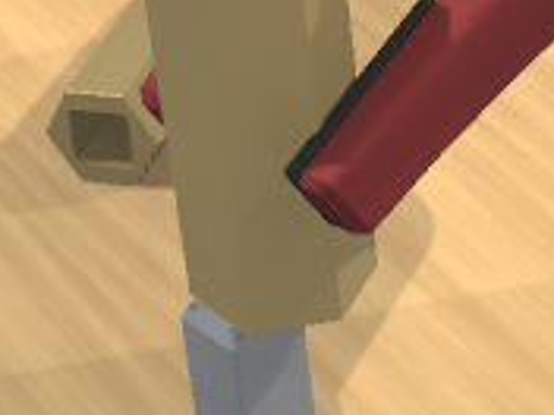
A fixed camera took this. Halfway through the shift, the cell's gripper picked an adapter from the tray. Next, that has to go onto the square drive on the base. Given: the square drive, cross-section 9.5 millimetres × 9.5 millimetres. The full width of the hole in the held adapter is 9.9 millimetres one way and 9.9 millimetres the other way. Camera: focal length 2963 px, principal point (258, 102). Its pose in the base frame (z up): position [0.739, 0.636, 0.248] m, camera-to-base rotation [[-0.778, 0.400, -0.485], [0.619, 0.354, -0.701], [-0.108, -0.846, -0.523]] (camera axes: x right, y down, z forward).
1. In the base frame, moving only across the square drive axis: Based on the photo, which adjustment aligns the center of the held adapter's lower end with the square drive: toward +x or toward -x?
+x
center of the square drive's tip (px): (239, 300)
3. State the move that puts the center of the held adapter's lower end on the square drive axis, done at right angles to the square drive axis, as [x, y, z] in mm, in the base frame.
[1.4, -6.5, 0.0]
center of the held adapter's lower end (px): (284, 281)
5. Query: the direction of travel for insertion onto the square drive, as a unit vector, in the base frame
[0.00, 0.00, -1.00]
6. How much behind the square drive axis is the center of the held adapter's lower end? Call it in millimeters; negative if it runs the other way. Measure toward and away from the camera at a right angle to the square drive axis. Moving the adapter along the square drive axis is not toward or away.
-5
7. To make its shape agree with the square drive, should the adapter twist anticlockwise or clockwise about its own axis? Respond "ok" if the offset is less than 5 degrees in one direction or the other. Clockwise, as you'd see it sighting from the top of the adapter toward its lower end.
clockwise
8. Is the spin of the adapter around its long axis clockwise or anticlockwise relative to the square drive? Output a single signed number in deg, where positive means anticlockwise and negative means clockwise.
28
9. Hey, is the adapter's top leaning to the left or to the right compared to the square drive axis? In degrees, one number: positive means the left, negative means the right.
0
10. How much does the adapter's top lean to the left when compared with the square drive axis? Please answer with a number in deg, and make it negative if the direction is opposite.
0
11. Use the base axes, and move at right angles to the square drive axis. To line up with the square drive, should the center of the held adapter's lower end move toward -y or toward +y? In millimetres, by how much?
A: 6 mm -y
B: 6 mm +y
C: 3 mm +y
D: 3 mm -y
A
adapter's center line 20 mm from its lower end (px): (262, 115)
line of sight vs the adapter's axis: 55 degrees
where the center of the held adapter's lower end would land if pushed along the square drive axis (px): (289, 320)
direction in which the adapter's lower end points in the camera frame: [0.11, 0.84, 0.53]
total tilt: 1 degree
